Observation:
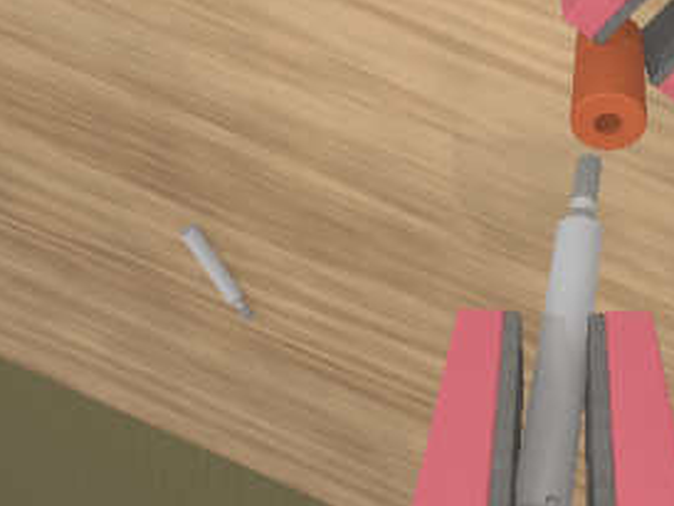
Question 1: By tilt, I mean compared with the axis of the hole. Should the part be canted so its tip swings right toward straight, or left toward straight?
Left

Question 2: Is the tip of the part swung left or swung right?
It's swung right.

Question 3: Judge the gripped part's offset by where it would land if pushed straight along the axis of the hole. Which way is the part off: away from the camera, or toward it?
away

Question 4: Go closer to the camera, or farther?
Closer.

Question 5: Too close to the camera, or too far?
Too far.

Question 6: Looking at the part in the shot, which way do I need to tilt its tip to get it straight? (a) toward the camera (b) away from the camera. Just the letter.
b

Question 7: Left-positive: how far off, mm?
3 mm

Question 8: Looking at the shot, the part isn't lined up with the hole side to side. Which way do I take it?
Right
